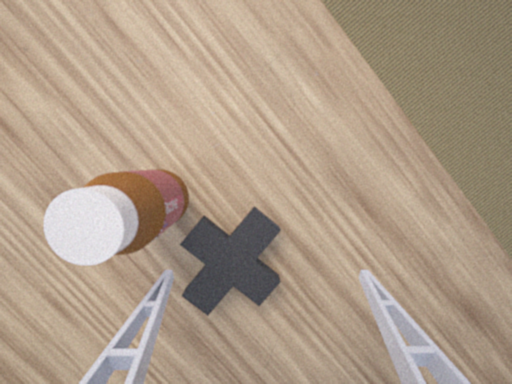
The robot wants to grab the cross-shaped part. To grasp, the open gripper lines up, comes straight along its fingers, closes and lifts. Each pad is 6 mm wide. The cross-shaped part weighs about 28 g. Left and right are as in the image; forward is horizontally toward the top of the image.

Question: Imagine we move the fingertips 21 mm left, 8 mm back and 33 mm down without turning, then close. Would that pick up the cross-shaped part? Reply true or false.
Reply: false
